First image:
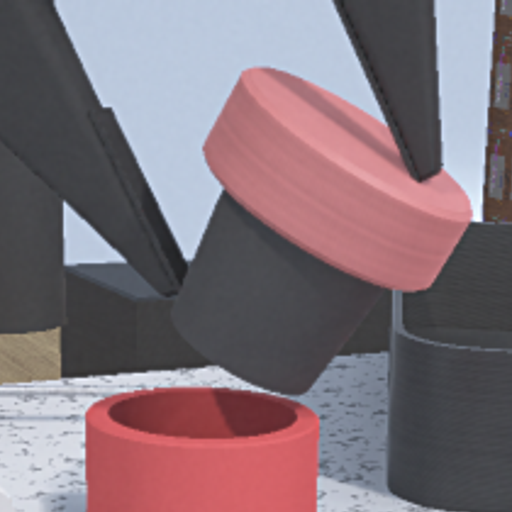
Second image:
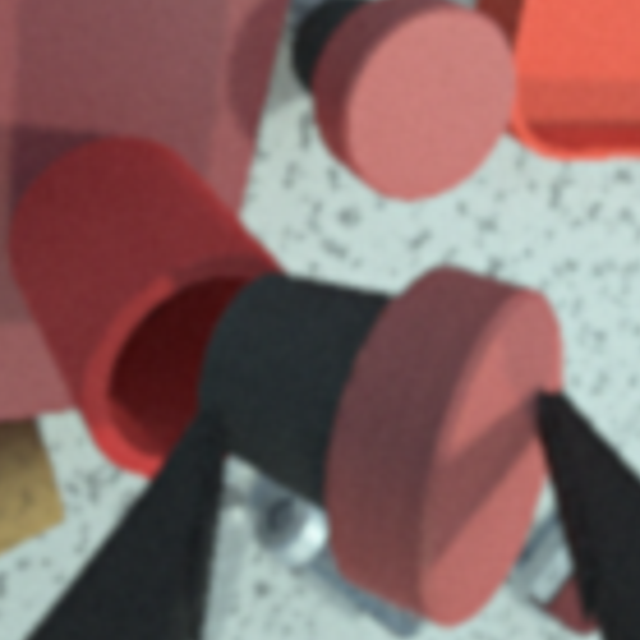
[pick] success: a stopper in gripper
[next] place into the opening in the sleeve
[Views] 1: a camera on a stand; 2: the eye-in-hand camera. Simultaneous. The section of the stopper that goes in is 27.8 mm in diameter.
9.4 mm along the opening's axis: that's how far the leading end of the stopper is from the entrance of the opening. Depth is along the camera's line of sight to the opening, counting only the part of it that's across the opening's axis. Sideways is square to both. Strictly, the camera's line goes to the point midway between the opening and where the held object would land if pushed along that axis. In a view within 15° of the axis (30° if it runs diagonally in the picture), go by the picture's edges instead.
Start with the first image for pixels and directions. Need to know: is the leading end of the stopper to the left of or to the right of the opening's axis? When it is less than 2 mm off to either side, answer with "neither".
Right
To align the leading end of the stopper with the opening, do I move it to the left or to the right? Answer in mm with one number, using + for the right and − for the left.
-5.7
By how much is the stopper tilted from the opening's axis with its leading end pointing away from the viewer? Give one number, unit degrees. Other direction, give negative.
10
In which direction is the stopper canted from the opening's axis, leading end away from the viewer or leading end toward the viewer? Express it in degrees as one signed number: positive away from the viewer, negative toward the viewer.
10
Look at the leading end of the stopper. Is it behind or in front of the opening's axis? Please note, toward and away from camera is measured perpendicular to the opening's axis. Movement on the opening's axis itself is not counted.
Behind
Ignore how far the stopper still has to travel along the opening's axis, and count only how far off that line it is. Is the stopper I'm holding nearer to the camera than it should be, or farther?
It's farther than it should be.
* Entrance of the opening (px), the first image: (203, 413)
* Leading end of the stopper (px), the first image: (241, 349)
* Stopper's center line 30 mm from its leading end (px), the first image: (337, 183)
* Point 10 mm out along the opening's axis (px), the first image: (204, 349)
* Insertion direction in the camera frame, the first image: [-0.07, 0.94, 0.35]
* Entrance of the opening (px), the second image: (205, 368)
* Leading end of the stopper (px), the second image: (255, 359)
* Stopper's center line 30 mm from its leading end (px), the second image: (449, 432)
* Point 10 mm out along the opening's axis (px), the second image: (232, 407)
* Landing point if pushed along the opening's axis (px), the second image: (228, 324)
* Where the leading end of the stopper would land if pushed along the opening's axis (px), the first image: (240, 408)
